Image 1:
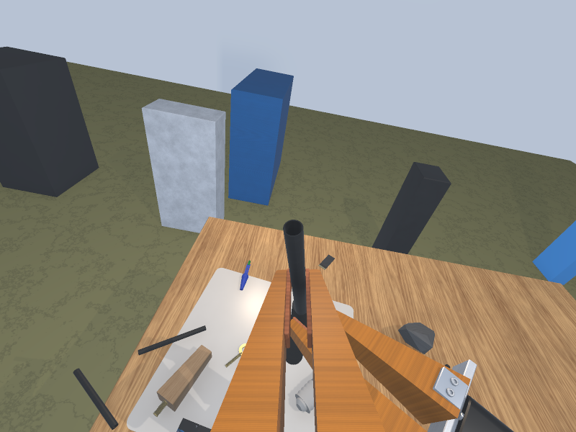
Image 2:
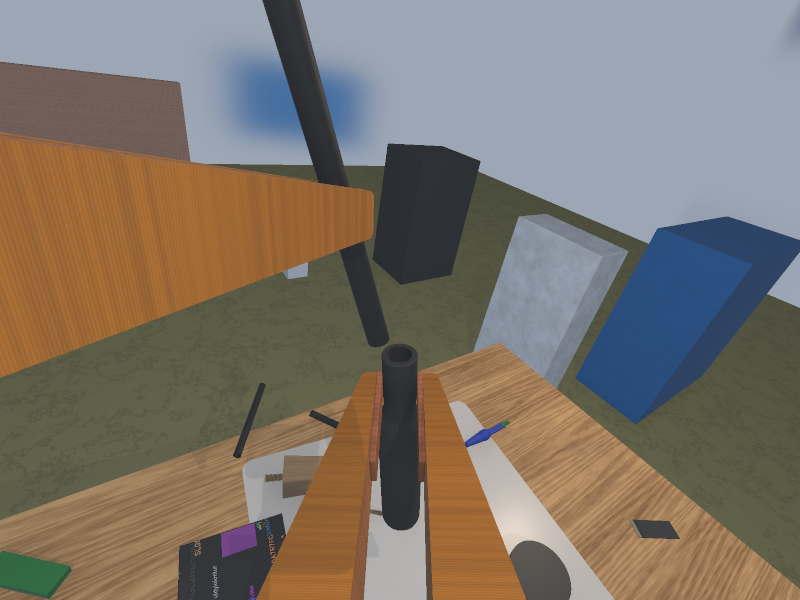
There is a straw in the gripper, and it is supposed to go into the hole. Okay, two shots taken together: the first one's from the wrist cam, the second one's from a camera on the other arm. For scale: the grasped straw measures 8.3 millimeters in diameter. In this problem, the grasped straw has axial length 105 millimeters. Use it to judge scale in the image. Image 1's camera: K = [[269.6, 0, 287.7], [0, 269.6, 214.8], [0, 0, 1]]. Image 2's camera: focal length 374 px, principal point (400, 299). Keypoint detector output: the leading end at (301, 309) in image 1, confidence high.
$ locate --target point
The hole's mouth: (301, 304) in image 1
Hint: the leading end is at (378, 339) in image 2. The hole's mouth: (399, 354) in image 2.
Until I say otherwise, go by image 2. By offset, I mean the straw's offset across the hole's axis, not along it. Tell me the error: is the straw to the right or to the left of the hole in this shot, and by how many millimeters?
To the left, 7.9 millimeters
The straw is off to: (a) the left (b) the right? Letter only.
a
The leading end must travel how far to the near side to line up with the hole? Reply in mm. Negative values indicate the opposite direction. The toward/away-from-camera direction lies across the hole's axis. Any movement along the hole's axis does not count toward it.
-4.1
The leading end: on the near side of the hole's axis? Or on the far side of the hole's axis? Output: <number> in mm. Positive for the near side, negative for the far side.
4.1
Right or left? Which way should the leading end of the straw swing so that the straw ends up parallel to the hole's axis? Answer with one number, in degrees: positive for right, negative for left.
-11
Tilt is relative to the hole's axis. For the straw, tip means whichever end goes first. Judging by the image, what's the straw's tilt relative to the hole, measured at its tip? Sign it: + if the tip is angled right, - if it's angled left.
11°
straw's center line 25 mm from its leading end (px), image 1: (299, 297)
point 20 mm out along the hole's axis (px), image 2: (399, 311)
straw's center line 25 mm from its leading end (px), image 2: (362, 282)
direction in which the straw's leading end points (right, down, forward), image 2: [0.19, 0.83, 0.52]
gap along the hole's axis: 10.5 mm
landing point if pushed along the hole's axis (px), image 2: (379, 361)
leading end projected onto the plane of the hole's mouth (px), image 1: (299, 315)
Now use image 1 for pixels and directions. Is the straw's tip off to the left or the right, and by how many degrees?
The right, 5°
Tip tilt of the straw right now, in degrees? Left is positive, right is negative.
-5°
